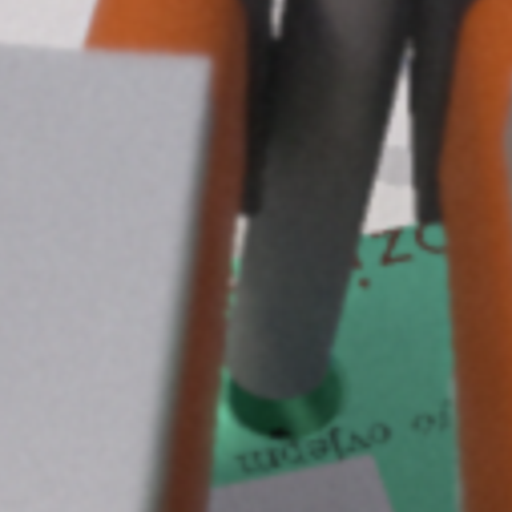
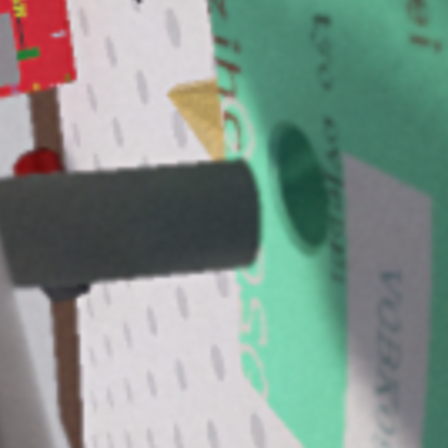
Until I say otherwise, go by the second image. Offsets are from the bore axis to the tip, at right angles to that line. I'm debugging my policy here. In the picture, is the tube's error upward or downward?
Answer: Downward

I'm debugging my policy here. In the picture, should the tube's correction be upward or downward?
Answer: Upward

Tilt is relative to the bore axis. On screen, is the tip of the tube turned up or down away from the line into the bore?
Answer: down
